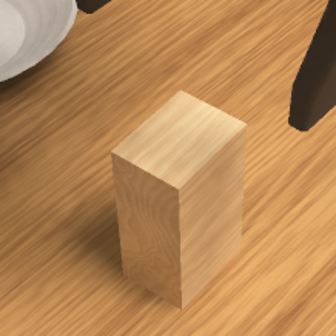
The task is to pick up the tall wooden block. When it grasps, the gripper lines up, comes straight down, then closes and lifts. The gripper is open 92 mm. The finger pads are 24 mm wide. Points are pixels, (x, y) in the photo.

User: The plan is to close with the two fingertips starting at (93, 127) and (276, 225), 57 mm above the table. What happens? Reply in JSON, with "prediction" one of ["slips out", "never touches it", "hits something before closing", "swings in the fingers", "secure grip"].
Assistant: {"prediction": "secure grip"}
